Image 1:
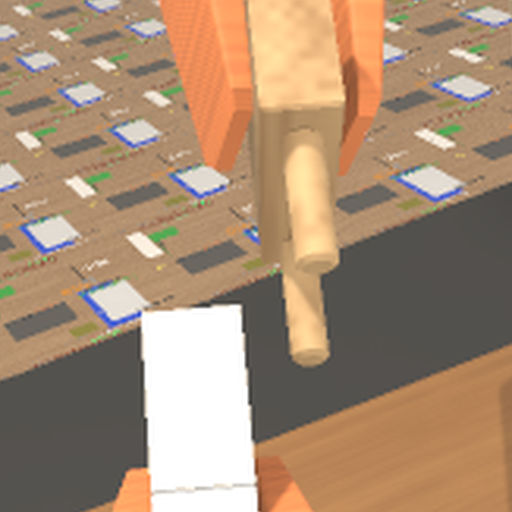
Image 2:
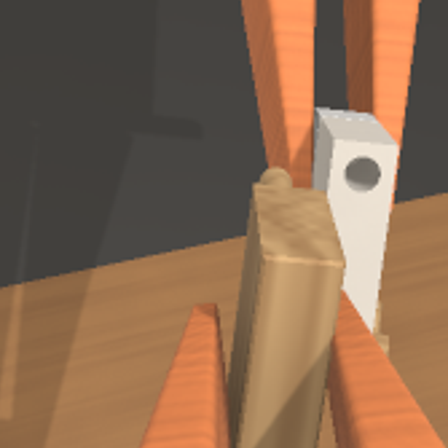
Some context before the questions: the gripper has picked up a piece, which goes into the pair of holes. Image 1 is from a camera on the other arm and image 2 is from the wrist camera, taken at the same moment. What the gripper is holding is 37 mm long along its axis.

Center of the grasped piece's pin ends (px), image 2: (263, 264)
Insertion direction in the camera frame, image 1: [0.07, 0.91, -0.40]
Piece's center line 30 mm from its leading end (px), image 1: (286, 90)
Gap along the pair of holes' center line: 0.36 cm
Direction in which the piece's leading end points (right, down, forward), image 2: [-0.08, -0.25, 0.97]
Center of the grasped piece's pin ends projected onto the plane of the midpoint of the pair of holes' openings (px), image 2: (262, 256)
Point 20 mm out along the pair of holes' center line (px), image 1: (186, 186)
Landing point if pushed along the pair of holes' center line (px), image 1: (317, 349)
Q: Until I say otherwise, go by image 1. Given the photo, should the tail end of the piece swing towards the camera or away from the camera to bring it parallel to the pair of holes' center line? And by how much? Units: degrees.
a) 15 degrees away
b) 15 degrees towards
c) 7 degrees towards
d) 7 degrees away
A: c
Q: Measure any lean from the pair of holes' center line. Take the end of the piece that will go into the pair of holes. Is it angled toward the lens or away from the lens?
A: Toward the lens
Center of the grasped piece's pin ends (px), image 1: (314, 317)
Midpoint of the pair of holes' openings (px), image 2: (351, 258)
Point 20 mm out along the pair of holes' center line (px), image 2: (374, 309)
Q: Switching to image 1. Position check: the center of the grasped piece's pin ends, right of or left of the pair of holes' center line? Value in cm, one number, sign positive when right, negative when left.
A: 1.29
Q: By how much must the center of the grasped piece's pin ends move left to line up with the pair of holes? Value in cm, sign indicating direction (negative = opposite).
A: 1.29
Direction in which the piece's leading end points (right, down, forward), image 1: [0.07, 0.86, -0.50]
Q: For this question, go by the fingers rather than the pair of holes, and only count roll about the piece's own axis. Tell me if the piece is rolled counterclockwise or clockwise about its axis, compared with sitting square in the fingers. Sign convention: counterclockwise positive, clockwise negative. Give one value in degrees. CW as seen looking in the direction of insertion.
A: -12
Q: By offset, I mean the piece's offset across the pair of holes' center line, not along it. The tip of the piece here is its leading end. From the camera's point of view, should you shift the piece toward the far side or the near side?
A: The near side
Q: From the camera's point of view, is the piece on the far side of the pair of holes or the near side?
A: The far side
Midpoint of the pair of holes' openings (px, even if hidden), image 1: (198, 356)
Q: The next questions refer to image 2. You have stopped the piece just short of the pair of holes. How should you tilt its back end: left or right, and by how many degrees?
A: Right, 3°
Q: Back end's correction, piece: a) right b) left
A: a
